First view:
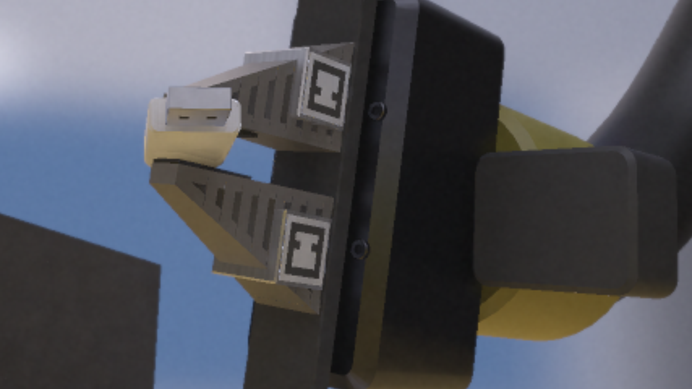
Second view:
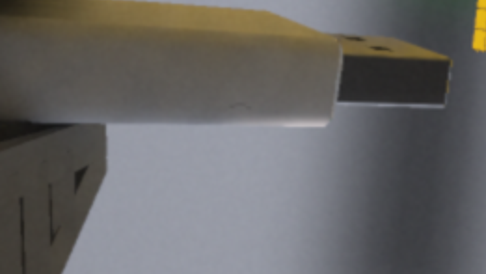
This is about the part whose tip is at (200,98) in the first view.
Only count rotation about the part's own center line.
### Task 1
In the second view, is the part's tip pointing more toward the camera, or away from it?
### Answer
Away
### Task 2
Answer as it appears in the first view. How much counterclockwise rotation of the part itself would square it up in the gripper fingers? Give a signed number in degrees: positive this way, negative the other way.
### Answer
-9
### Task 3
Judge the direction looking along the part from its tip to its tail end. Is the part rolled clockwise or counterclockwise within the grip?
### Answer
Counterclockwise
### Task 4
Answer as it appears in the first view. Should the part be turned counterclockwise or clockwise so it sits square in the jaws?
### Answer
Clockwise
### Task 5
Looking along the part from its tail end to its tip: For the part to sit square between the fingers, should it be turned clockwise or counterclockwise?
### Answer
Counterclockwise
